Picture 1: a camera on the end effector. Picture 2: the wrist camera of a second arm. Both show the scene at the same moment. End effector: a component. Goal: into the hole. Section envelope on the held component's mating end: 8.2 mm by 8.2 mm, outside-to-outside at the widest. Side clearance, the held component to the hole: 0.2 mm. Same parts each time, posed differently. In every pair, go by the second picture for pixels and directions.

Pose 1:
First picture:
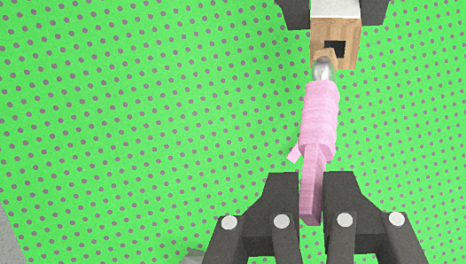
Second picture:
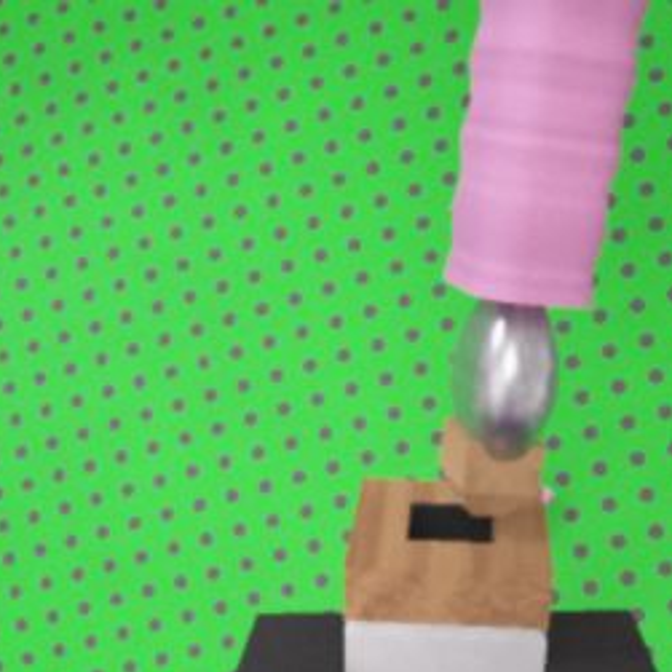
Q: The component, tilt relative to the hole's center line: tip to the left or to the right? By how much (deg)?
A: Left, 5.2 degrees
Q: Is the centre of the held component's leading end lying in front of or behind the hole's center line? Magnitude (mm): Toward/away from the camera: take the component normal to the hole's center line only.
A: In front, 0.6 mm
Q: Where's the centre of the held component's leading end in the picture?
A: (482, 509)

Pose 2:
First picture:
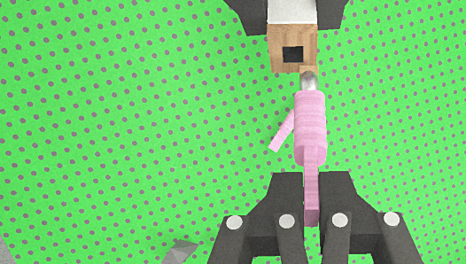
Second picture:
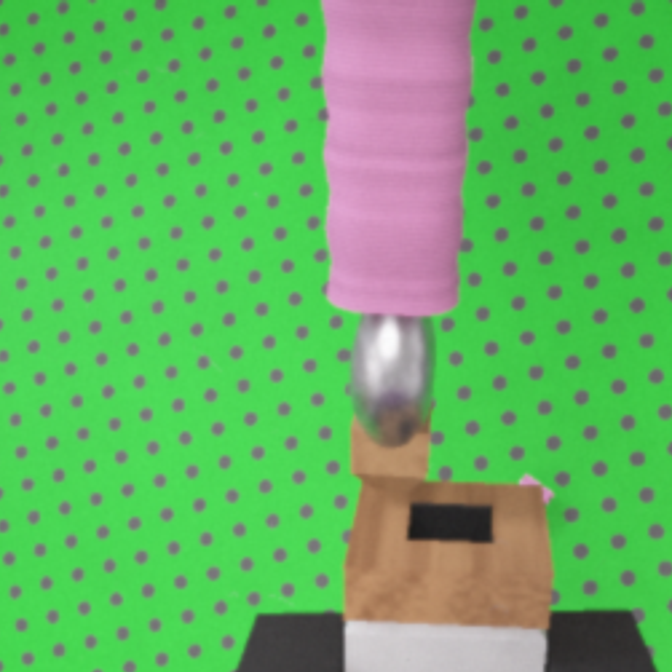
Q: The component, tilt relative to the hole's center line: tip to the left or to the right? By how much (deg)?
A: Left, 0.9 degrees
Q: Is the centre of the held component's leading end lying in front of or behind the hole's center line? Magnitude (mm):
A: Behind, 7.0 mm
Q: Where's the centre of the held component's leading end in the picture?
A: (391, 482)
